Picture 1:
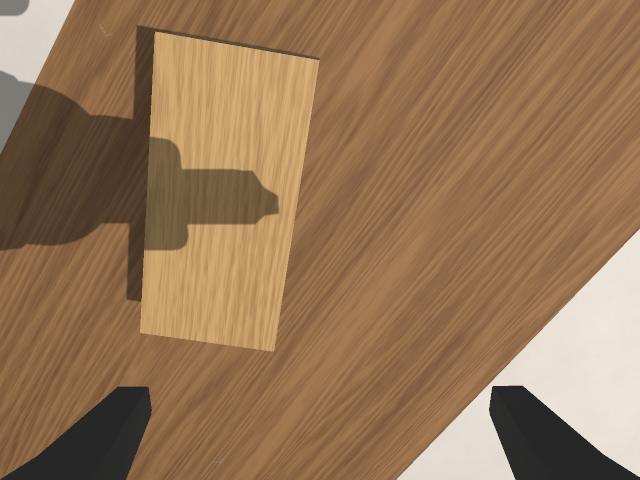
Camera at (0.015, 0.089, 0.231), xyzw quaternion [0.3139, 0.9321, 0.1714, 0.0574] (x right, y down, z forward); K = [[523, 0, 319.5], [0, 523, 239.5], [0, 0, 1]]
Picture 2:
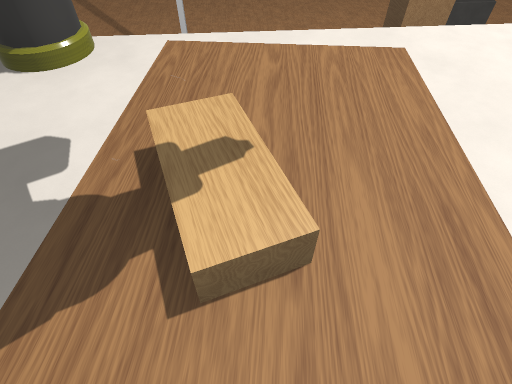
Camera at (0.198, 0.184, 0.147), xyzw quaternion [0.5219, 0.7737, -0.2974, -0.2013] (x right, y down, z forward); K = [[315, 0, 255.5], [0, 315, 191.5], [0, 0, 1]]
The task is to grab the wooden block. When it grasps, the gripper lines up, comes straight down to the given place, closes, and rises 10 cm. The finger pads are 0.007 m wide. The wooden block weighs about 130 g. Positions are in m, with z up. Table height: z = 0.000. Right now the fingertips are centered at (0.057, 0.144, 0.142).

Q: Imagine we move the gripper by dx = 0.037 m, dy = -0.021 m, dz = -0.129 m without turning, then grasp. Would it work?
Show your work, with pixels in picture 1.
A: Open fingertips: (144, 220) and (303, 220)
Their height above the table: 0.013 m
Way in: clear.
The fingers overlap it by 0.017 m from their tips.
Width at the pads: 0.061 m
Once gripped, the pads press on it about 10° from head-on.
Weight: about 130 g
Center of mass: (227, 199), 0.010 m horizontally from the middle of where it's gripped
The pads can hold that.
Answer: Yes.
